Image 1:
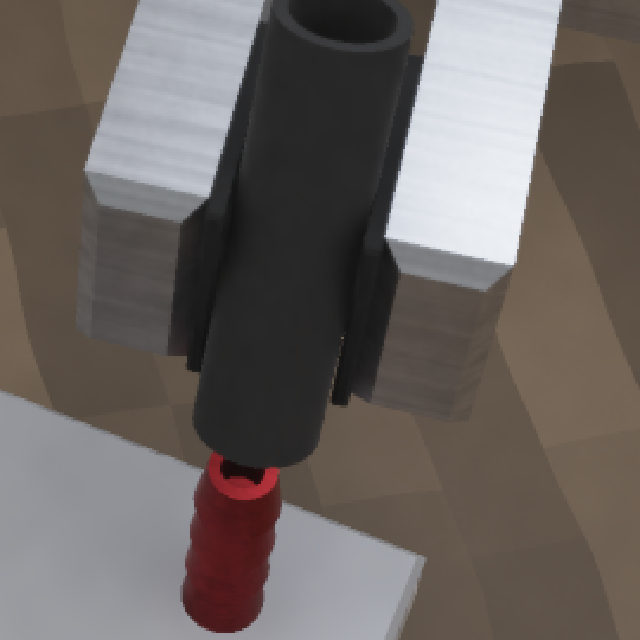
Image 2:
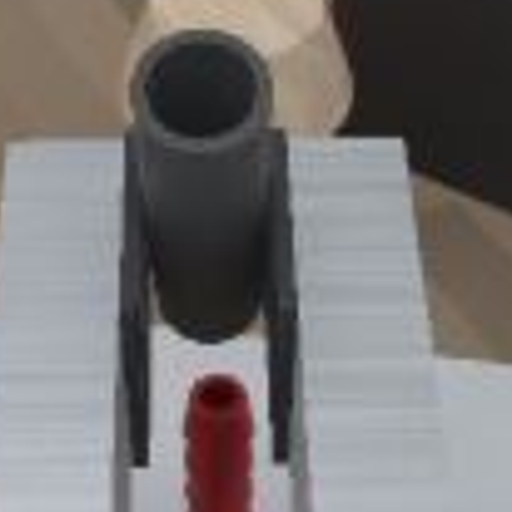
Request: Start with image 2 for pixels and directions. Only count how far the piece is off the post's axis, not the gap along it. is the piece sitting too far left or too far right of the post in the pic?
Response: too far left

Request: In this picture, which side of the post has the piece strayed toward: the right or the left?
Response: It has strayed toward the left.

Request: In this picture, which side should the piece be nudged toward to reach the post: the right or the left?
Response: It should be nudged toward the right.

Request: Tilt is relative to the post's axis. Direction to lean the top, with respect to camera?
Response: Away from the camera.

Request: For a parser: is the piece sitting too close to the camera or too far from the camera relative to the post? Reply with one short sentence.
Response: It is too far from the camera.

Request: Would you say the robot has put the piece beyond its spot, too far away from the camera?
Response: Yes

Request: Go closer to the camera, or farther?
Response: Closer.
